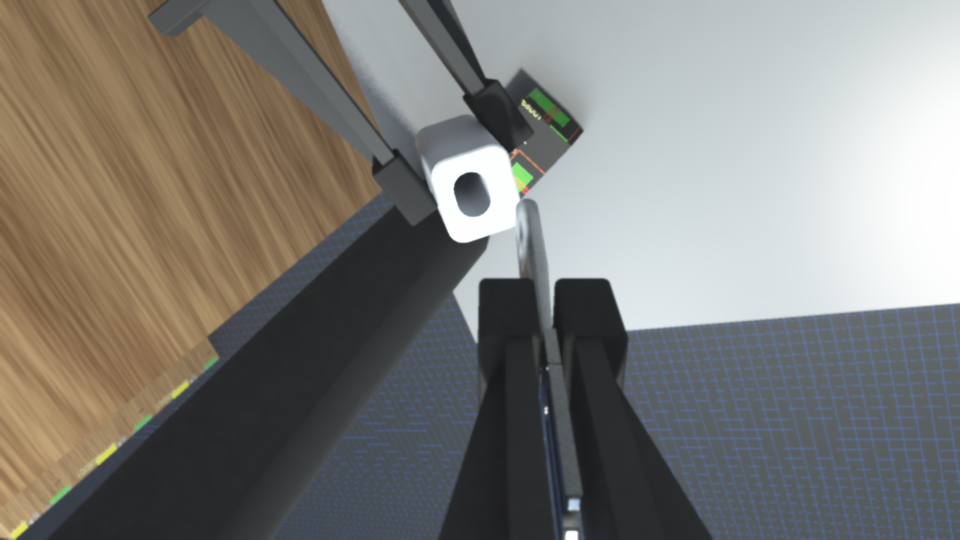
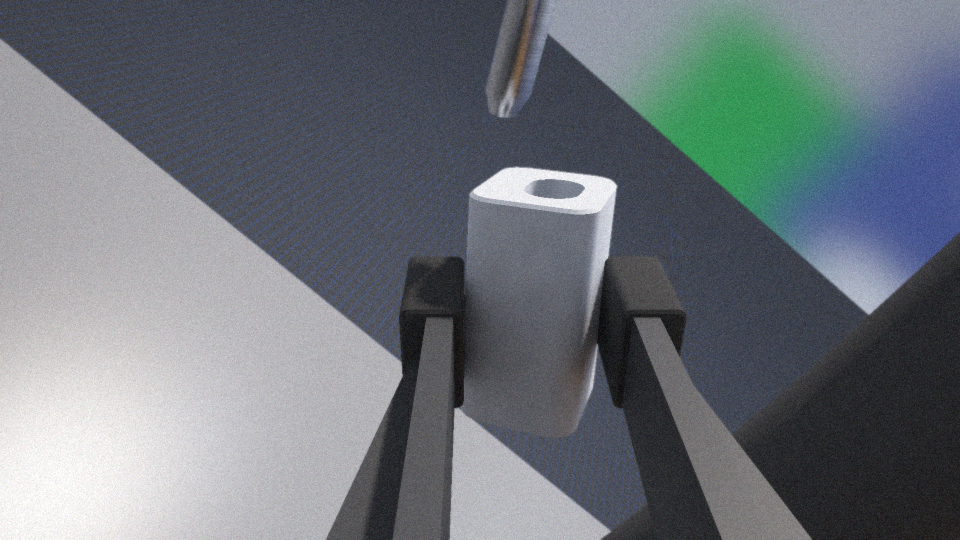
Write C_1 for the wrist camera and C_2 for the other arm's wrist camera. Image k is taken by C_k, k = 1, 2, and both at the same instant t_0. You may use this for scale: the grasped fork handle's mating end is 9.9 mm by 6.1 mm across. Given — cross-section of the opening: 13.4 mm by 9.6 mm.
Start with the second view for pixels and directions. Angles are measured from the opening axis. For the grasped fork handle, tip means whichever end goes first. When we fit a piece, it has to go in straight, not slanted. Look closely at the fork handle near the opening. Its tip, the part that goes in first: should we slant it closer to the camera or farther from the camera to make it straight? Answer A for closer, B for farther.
A
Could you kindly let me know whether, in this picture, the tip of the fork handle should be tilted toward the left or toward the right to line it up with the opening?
The tip should be tilted toward the right.
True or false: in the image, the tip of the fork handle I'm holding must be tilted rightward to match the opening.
True
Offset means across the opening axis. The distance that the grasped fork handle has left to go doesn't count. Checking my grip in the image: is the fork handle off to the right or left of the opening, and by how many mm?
Left, 9.9 mm
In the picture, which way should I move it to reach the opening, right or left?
right
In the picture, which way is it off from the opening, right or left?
left
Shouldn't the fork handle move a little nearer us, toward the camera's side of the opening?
Yes
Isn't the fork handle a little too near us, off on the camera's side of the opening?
No
